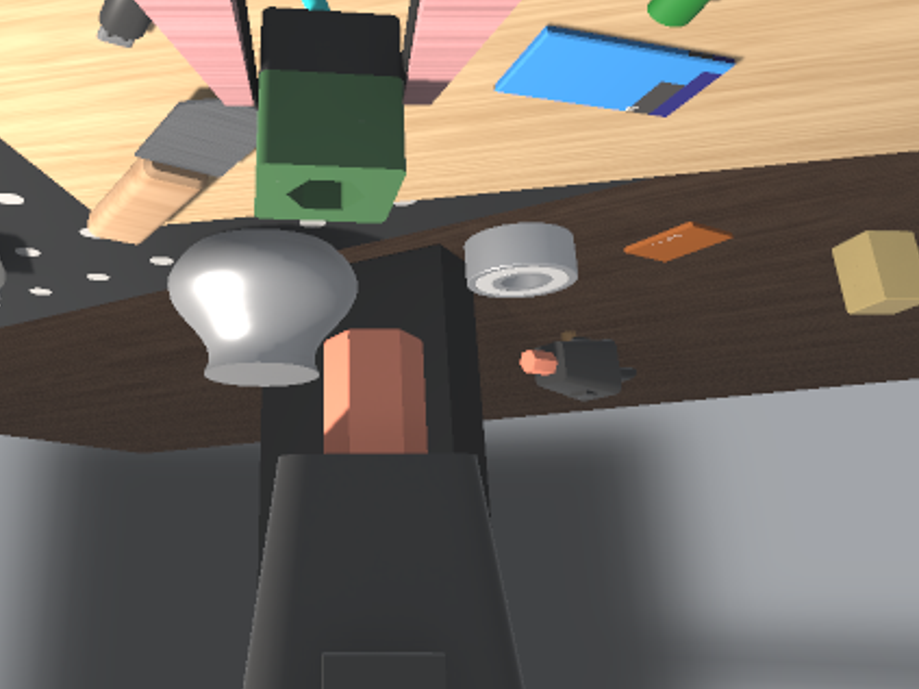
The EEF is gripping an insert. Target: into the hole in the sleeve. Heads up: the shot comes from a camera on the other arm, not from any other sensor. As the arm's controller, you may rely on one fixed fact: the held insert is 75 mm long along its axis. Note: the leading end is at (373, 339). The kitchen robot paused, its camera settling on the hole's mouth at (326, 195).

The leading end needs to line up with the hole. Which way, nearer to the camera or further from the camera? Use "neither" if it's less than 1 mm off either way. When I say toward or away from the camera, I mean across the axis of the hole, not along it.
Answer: Further
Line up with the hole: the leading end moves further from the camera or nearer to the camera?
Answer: Further
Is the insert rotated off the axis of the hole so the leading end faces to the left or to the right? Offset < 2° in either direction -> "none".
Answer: none
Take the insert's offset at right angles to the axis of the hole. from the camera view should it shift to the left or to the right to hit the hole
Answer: to the left
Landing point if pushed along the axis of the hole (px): (368, 140)
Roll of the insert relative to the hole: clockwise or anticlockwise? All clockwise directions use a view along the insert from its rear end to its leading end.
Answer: Anticlockwise
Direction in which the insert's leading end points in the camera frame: [0.00, -0.93, 0.36]
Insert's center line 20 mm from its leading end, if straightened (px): (376, 500)
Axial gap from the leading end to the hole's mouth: 29.3 mm
